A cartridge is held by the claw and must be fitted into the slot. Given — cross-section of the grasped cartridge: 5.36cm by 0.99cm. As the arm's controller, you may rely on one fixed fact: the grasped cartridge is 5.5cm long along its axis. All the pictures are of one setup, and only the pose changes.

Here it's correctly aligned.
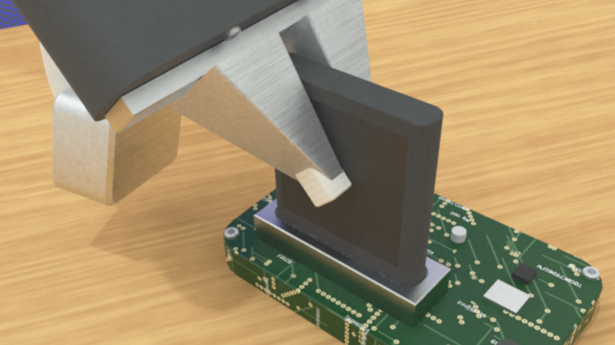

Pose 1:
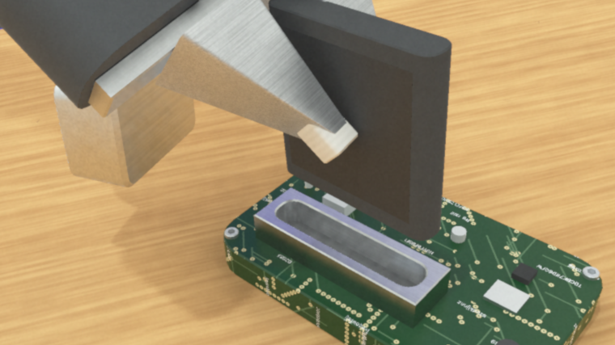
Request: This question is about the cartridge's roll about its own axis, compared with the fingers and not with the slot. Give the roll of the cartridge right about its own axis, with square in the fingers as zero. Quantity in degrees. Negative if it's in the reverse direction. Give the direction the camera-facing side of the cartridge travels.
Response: -4

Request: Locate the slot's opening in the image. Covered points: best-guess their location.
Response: (346, 239)

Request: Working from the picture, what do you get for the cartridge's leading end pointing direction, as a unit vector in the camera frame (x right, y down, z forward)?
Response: [0.12, 0.76, 0.64]

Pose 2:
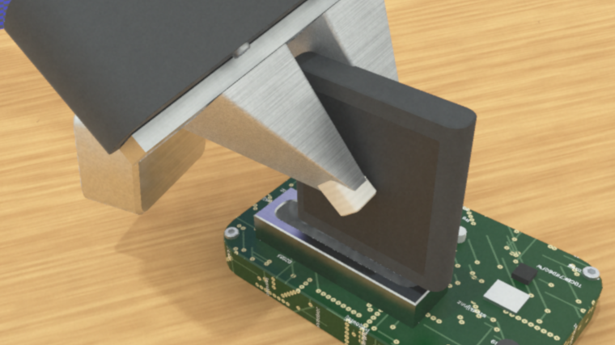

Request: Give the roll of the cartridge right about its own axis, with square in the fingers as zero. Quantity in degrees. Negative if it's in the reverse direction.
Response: 0

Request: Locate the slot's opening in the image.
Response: (346, 239)

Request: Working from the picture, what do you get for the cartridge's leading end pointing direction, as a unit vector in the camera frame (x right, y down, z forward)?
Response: [0.07, 0.76, 0.65]

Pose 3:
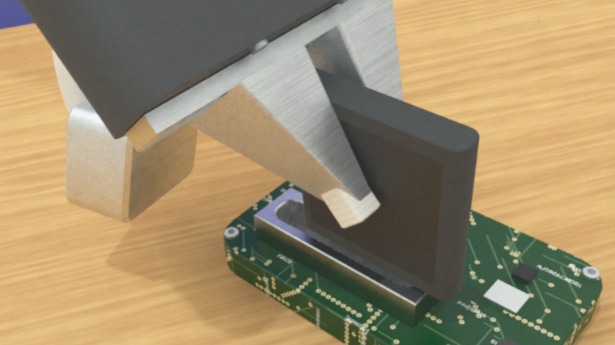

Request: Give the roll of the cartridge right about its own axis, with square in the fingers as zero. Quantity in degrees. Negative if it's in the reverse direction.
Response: 0

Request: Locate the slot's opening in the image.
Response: (346, 239)

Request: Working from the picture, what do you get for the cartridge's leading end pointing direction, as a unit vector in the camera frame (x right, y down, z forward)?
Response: [0.13, 0.71, 0.70]

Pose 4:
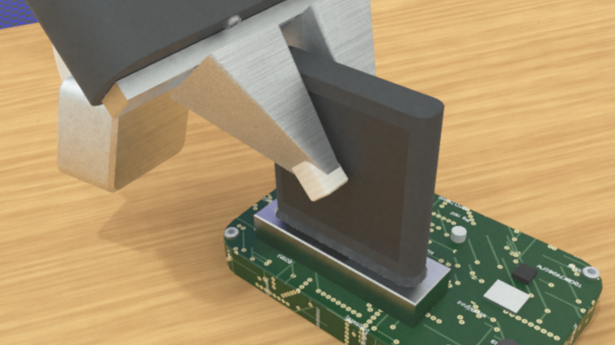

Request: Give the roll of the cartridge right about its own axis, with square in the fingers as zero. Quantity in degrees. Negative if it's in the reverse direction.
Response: 3

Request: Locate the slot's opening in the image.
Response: (346, 239)

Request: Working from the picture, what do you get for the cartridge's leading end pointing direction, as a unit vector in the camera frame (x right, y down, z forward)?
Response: [0.07, 0.76, 0.65]

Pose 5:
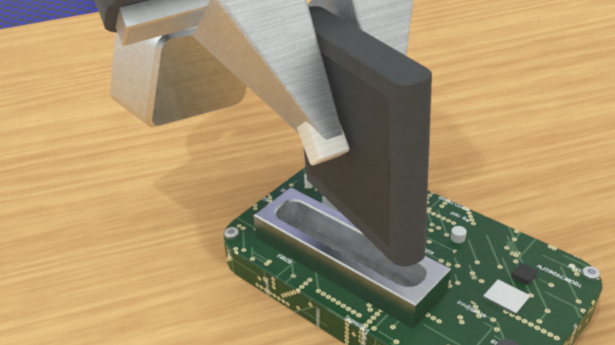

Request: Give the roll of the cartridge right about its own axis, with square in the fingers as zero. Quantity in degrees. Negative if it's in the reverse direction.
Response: 1

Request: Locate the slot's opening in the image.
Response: (346, 239)

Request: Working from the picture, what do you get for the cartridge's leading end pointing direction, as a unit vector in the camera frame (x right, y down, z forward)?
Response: [0.12, 0.78, 0.61]

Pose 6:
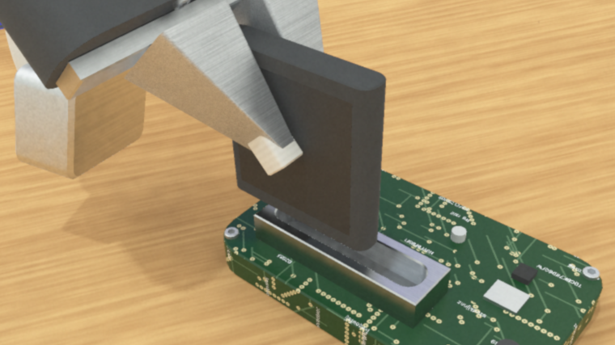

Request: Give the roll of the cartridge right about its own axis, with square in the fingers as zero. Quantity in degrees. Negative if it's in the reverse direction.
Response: 0

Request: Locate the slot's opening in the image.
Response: (346, 239)

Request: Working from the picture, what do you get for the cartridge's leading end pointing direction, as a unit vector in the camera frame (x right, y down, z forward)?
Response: [0.07, 0.76, 0.65]

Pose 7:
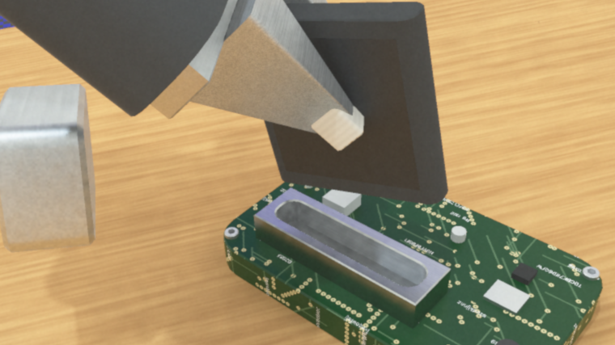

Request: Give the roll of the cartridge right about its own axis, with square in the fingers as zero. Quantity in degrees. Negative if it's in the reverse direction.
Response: -25

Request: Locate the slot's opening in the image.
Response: (346, 239)

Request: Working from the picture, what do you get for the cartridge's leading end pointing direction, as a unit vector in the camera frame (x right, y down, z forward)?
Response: [0.26, 0.77, 0.58]
